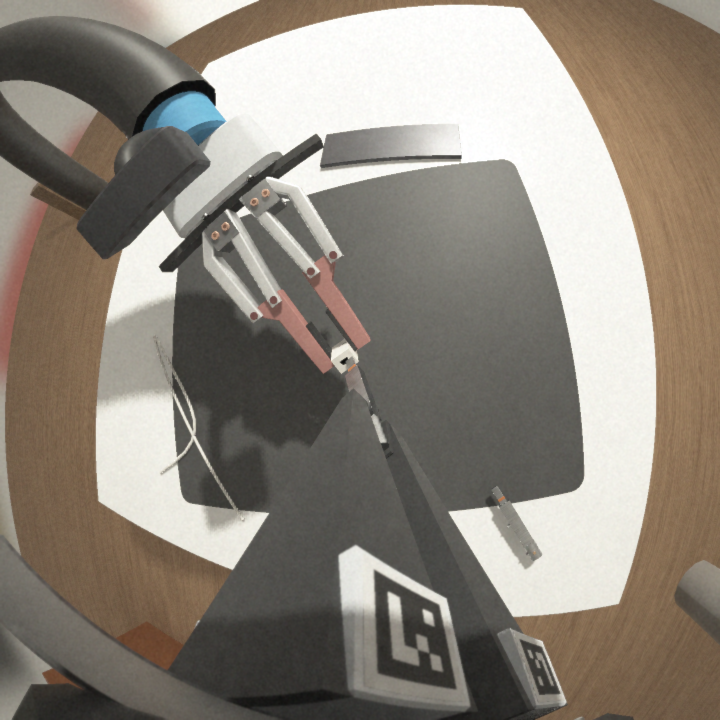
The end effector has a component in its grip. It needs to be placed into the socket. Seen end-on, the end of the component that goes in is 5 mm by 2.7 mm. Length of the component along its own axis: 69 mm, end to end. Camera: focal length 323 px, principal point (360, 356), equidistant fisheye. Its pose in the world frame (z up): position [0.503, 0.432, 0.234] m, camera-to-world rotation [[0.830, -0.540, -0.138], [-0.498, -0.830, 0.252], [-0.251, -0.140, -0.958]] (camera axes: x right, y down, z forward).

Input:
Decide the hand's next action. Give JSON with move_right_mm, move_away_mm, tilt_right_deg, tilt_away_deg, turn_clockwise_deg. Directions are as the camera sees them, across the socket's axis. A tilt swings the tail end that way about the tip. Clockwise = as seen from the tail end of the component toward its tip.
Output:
{"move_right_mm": -3.1, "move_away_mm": 0.7, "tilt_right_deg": -7, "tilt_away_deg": -10, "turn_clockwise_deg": 7}

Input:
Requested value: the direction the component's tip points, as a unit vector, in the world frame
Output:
[-0.01, 0.69, -0.72]

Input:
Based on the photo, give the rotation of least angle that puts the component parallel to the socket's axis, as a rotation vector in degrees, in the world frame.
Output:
[-12, 0, 0]

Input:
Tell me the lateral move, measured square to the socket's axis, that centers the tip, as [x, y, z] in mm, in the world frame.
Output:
[-3.0, 0.8, 0.5]

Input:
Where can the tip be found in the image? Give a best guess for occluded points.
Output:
(350, 360)

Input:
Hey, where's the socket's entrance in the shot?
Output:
(344, 361)

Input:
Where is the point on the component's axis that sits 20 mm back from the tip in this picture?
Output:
(356, 379)

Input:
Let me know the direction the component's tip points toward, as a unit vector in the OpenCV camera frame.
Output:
[-0.17, -0.47, 0.87]

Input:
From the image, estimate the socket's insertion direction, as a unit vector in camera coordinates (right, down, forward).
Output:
[-0.05, -0.32, 0.94]

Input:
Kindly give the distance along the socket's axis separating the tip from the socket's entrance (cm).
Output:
0.04

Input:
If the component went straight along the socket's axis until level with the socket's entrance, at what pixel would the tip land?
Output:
(350, 359)
